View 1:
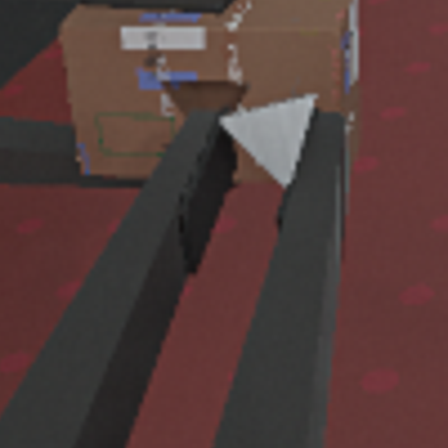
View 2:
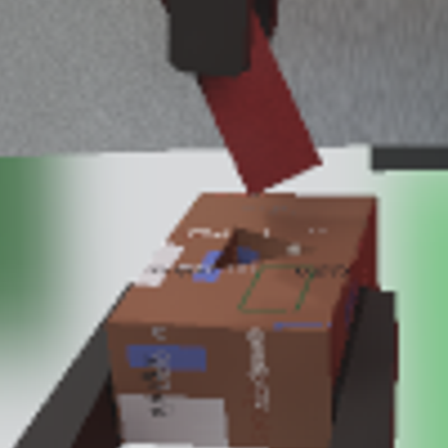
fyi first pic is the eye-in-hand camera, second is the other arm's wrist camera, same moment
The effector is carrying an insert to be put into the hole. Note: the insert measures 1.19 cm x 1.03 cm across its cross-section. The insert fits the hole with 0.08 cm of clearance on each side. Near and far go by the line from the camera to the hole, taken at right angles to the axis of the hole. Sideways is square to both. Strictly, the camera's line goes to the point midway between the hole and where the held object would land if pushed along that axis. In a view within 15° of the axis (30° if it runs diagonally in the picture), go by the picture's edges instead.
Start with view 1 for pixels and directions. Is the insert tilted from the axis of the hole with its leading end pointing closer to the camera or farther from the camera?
Farther
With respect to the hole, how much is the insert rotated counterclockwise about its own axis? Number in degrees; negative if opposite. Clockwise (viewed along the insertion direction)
12
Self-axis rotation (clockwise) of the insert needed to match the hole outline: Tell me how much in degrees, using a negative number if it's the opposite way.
12
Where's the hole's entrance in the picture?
(207, 106)
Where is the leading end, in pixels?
(267, 127)
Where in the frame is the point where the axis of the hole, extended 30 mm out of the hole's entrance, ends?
(151, 207)
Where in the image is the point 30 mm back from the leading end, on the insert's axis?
(272, 133)
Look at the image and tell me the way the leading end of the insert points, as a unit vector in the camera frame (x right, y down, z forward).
[-0.13, -0.03, 0.99]
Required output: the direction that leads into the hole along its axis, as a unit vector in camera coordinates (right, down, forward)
[0.11, -0.46, 0.88]
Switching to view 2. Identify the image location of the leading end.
(275, 185)
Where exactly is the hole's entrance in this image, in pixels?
(255, 248)
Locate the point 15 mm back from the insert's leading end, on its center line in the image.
(229, 82)
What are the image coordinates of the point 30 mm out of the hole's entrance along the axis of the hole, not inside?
(243, 15)
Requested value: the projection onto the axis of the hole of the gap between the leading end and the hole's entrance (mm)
5 mm
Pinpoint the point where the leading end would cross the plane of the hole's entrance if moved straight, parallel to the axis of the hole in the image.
(277, 219)
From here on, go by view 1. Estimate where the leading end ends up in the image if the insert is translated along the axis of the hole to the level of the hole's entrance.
(274, 113)
